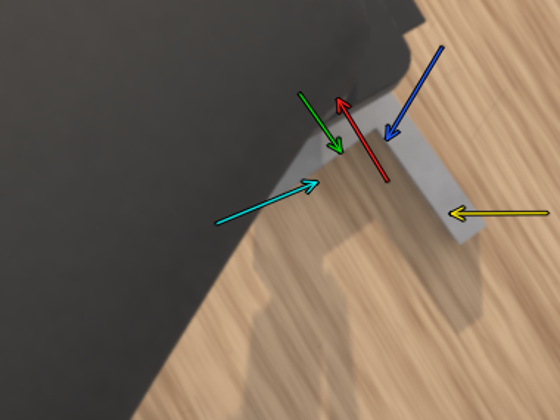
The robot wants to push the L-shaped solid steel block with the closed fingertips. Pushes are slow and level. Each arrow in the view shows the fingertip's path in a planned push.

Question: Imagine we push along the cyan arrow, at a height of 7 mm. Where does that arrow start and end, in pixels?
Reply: From (216, 223) to (316, 182)

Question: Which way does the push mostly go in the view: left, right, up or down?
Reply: right

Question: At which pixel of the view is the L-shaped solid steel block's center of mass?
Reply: (374, 158)

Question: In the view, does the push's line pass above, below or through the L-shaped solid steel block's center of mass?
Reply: Through it

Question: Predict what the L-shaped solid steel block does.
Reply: It slides along with almost no turn.
